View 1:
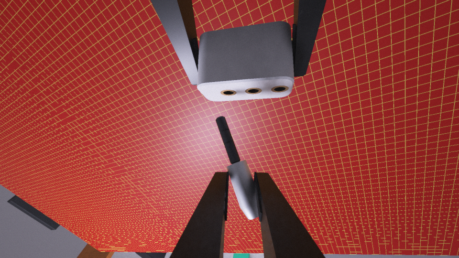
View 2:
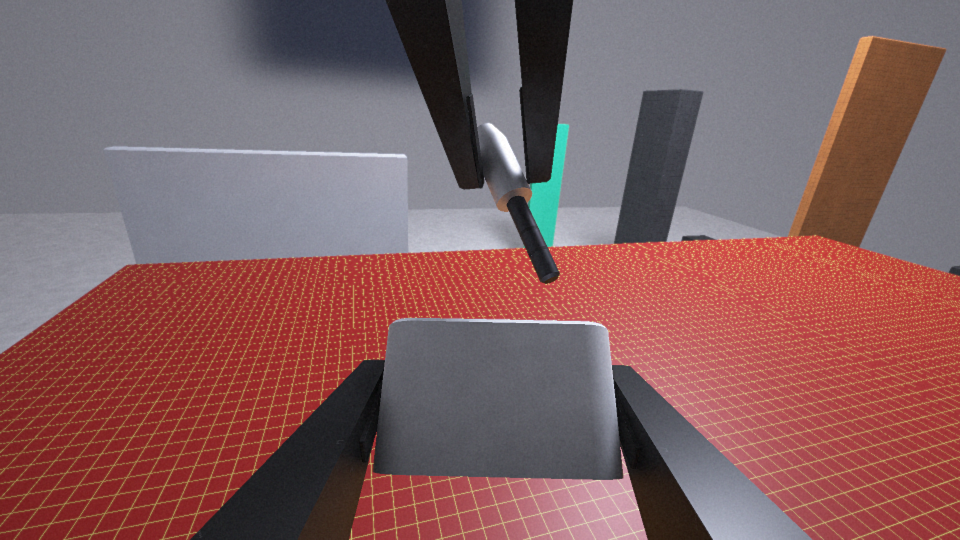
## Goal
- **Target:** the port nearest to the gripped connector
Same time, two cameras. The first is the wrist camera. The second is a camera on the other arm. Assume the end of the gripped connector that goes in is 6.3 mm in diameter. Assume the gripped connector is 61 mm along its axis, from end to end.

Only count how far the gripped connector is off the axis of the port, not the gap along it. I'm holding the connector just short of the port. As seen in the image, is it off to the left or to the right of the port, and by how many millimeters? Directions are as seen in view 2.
To the right, 5.3 mm
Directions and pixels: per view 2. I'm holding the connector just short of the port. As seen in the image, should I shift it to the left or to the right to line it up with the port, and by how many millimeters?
To the left, 5.3 mm
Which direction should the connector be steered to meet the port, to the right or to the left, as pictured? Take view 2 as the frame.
It should be steered to the left.
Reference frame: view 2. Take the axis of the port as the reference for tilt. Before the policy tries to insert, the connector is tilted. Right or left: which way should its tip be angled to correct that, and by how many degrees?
Left, 20 degrees
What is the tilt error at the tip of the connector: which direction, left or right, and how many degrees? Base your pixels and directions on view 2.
Right, 20°
